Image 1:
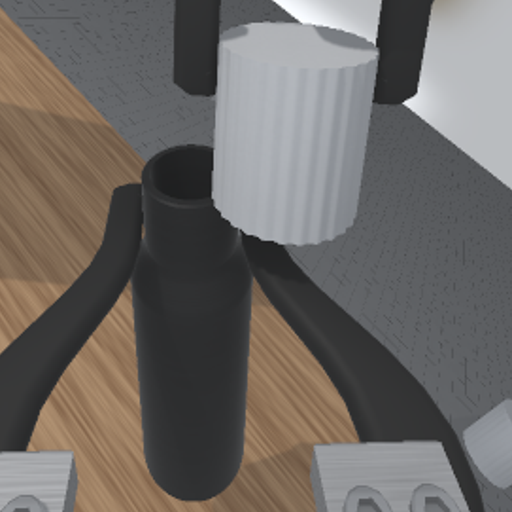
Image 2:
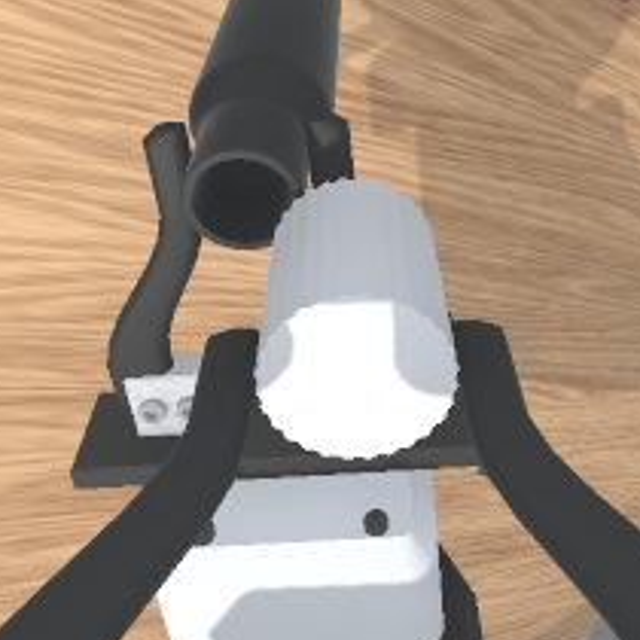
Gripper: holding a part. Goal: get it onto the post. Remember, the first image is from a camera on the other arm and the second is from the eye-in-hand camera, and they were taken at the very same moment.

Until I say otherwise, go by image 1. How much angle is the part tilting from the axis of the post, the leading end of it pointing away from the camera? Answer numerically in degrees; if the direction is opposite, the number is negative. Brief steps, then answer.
If it were straight, the part would be seen about 50° from end-on
It's seen about 57° from end-on
Its rear end leans 57 - 50 = 7° farther from the camera, so its leading end points closer to the camera
So: -7

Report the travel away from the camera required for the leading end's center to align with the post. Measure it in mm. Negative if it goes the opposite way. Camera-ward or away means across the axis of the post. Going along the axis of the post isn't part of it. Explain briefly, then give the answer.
Image 1: leading end at x=282, y=197, post at x=190, y=172
Image 2: leading end at x=353, y=249, post at x=242, y=202
Let g be the gap along the axis, d the offset away from image 1's camera, and s the offset to the right in image 1
s ≈ 18.9 mm
In image 1 it looks -4.9 mm out along the axis: 0.79 g + 0.61 d - 0.07 s = -4.9
In image 2 it looks 4.1 mm out along the axis: 0.6 g - 0.78 d - 0.18 s = 4.1
Solving: g = 1.8 mm, d = -8.2 mm
So: 8.2

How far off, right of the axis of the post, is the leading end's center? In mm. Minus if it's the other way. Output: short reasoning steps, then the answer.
Leading end at x=282, y=197, post at x=190, y=172
Gap along the axis ≈ 1.7 mm
Pushed straight on, it lands at x=282, y=203
Its miss has a component of 92.2 px right
Scale that way ≈ 4.89 px/mm
Offset = 92.2 / 4.89 = 18.9 mm
So: 18.9

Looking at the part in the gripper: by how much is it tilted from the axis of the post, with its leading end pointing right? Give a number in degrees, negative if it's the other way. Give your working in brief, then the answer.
Leading end at x=282, y=197
30 mm back along its center line: x=296, y=50
If it were straight, that would be at x=293, y=57
The difference has a component of 4.4 px right
At about 5.8 px/mm, that's 4.4 / 5.8 = 0.8 mm
Its rear end leans asin(0.8 / 30) = 2° that way, so its leading end points left
So: -2
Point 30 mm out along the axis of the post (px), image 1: x=189, y=43
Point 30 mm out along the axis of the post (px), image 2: x=212, y=335
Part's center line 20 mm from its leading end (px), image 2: x=355, y=325
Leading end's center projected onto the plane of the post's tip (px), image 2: x=353, y=243
